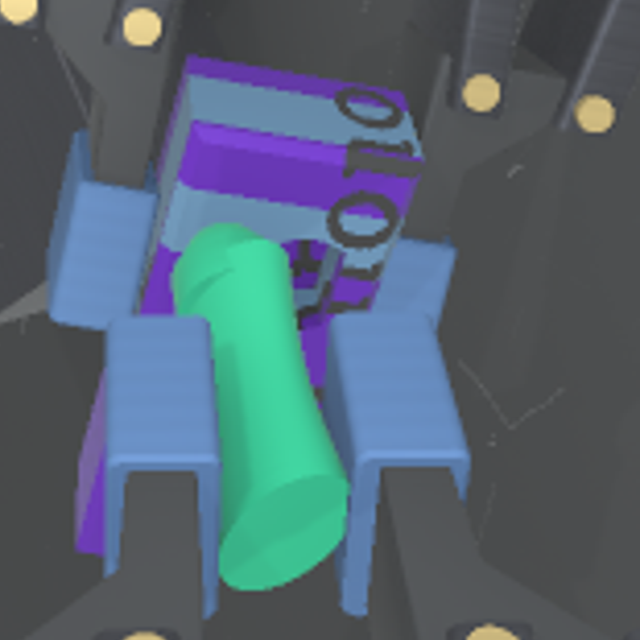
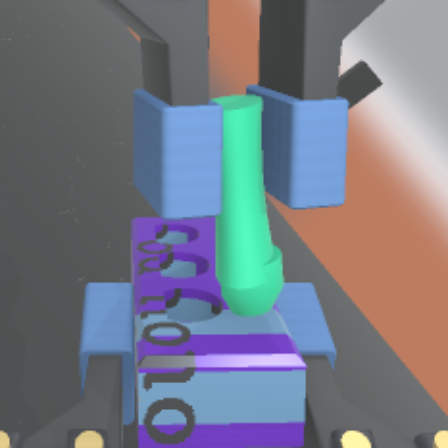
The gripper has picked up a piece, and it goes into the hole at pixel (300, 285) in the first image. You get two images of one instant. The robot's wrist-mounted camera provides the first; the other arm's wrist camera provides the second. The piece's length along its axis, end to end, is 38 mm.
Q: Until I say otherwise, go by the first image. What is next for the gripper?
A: Swing the piece's back end 5.0° left and 3.2° closer to the camera, pivoting on its tip. Roll it 19.4° counterclockwise, as seen from its back end. Shift the piece 8.7 mm right and 8.6 mm farther from the camera. Then slide it straight in.
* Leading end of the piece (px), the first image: [222, 250]
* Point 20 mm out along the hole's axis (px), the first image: [321, 411]
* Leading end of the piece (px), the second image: [249, 305]
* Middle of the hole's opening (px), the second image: [187, 304]
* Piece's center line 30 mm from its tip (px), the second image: [235, 148]
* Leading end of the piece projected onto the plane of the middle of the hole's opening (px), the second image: [248, 316]
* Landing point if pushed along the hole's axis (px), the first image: [221, 238]
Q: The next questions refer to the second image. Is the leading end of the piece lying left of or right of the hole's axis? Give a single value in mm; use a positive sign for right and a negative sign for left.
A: 11.7
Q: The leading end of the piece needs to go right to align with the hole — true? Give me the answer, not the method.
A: No
